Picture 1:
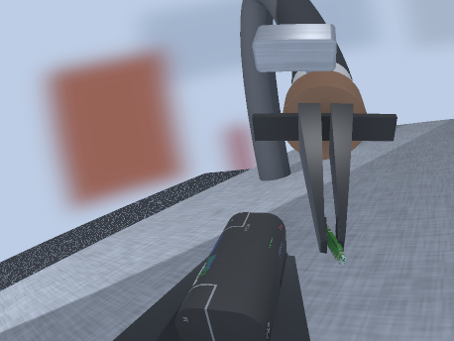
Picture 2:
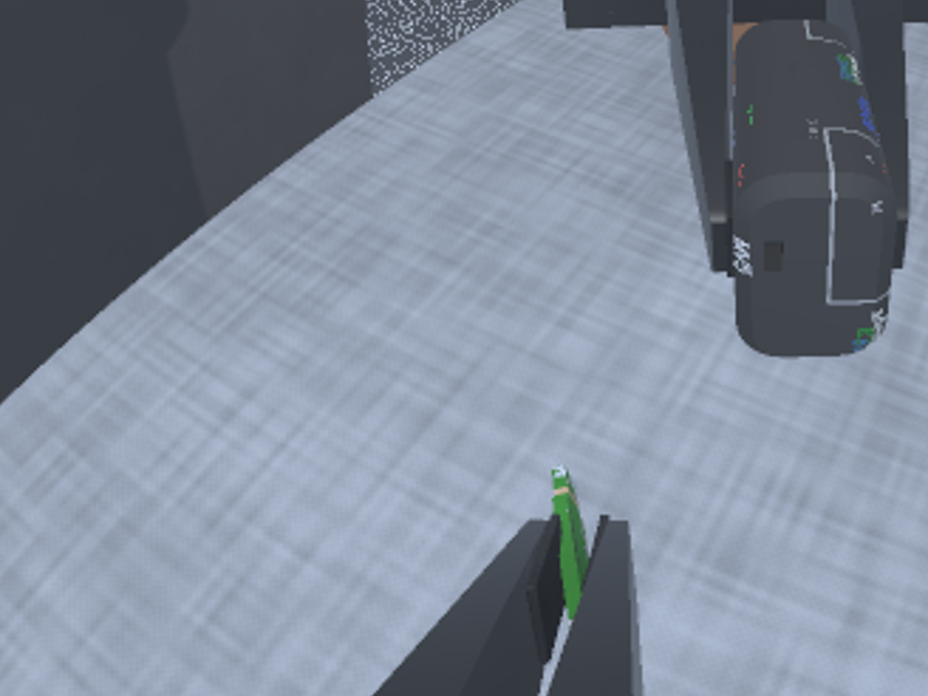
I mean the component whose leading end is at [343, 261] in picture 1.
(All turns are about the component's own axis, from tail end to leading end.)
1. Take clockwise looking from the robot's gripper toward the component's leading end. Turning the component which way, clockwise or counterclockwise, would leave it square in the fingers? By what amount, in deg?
clockwise, 10°
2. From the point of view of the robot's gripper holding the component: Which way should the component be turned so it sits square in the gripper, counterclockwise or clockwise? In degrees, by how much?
clockwise, 10°
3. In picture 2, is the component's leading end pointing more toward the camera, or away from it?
away
